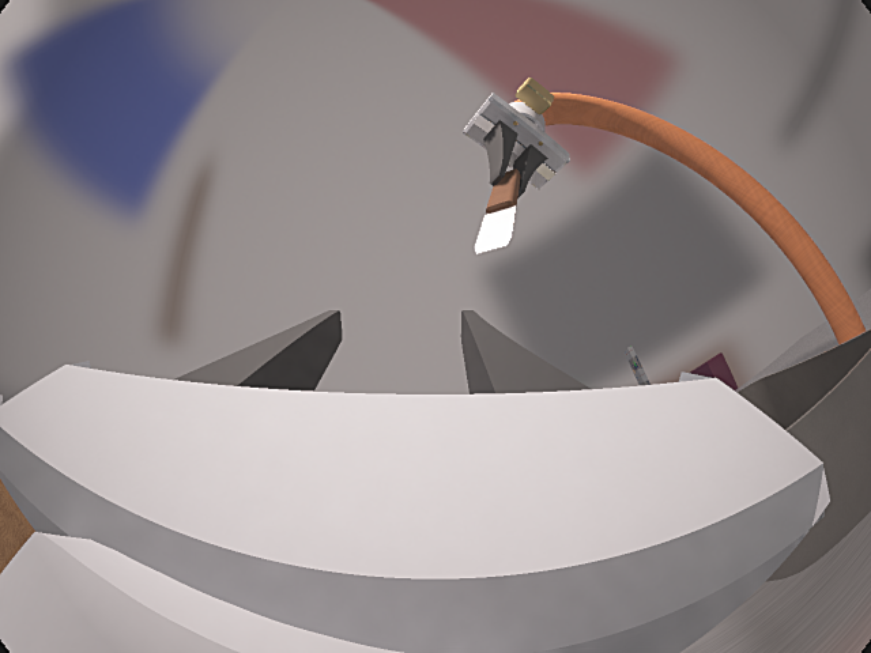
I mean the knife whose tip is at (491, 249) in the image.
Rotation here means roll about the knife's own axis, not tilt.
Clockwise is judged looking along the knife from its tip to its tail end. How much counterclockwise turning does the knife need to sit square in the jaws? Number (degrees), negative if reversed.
29
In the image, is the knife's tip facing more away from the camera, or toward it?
Toward
